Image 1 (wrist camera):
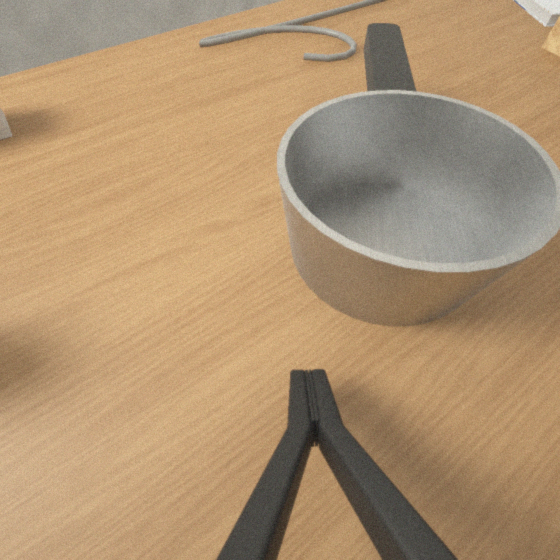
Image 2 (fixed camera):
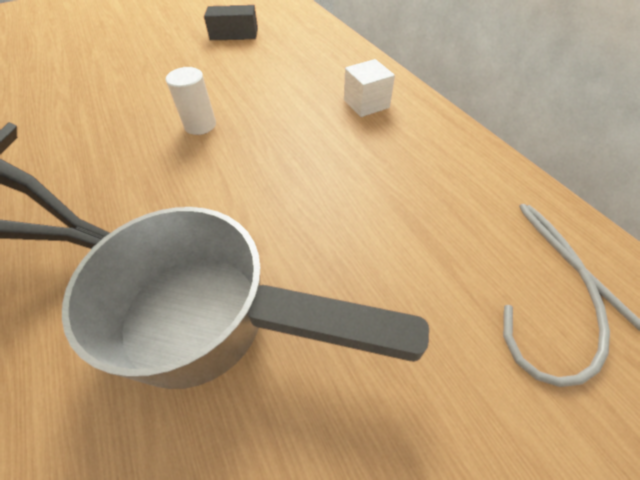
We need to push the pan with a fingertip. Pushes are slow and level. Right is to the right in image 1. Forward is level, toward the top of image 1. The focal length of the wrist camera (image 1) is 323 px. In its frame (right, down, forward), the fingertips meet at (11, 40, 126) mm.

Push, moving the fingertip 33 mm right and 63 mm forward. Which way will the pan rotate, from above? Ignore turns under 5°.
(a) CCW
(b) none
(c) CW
b
